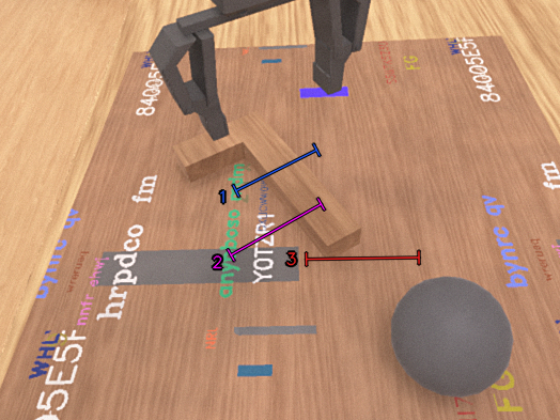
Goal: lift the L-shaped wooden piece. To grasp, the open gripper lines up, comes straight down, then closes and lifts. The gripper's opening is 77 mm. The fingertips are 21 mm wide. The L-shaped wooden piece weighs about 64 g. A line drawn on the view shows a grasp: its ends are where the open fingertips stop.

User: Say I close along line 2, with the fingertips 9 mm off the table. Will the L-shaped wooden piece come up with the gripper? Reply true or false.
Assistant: false
